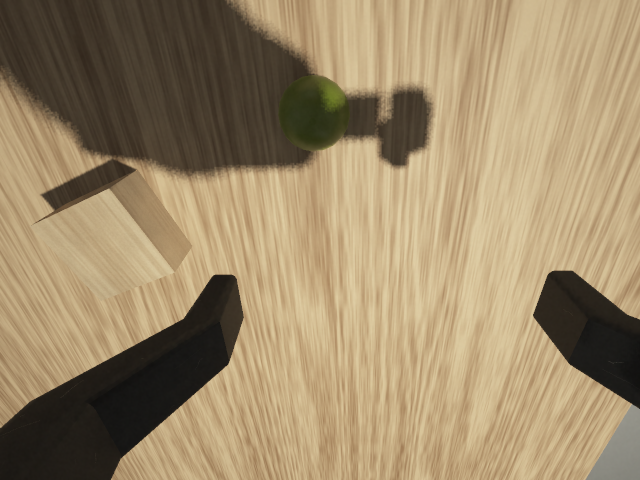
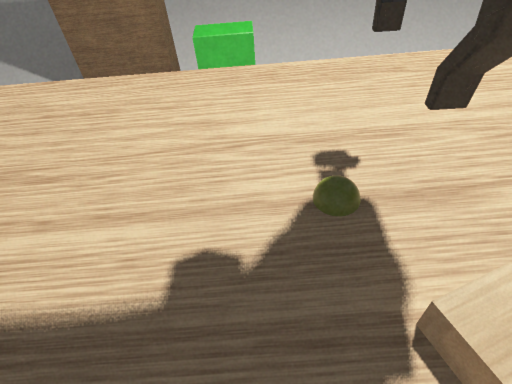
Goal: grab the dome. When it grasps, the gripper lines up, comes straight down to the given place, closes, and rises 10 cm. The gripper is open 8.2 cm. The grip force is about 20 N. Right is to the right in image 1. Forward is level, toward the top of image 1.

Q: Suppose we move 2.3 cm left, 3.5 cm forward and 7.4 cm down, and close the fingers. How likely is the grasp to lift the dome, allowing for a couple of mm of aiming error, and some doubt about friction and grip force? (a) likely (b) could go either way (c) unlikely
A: b

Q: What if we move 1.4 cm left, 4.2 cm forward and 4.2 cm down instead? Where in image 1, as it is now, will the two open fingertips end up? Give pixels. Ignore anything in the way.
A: (212, 114) and (467, 107)

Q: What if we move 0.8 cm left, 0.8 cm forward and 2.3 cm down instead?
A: (229, 233) and (486, 229)

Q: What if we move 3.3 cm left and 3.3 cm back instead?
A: (152, 376) and (403, 375)

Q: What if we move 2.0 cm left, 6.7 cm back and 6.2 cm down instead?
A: (242, 321) and (397, 320)

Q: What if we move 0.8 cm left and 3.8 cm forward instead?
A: (185, 168) and (557, 159)
